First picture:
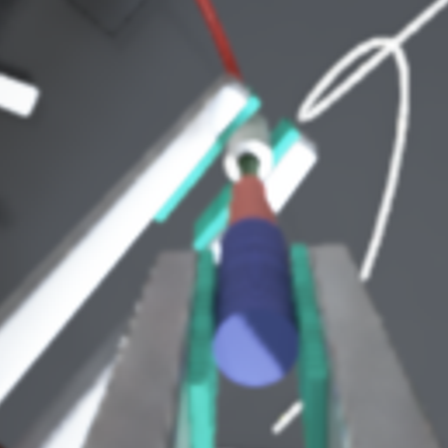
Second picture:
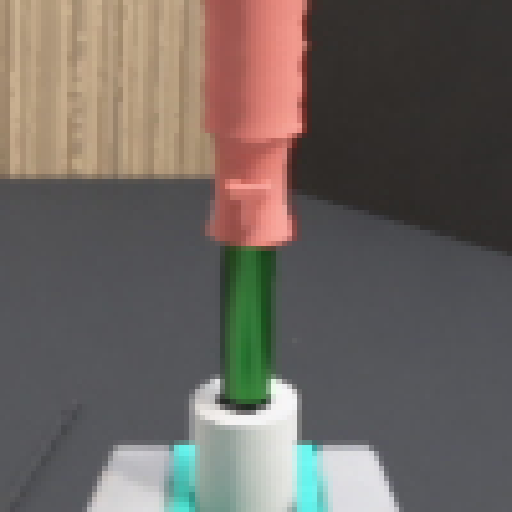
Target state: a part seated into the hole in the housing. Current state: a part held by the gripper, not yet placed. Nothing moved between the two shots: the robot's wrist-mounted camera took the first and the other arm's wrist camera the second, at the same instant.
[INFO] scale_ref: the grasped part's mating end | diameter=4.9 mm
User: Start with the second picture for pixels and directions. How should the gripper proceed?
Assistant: It's lined up and straight, so slide it straight in.

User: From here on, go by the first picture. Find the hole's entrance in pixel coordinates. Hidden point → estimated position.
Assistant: [248, 163]

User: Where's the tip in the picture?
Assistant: [248, 165]

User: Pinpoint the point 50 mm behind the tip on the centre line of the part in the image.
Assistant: [253, 270]

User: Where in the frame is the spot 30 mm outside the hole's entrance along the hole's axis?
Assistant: [250, 217]

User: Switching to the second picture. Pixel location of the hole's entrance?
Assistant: [244, 399]

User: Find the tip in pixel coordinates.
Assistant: [246, 390]

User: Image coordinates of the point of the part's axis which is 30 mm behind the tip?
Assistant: [251, 79]

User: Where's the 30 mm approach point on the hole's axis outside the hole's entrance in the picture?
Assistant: [248, 90]

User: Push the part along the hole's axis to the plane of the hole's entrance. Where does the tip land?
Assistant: [246, 400]

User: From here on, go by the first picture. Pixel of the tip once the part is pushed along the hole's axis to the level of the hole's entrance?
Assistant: [248, 163]
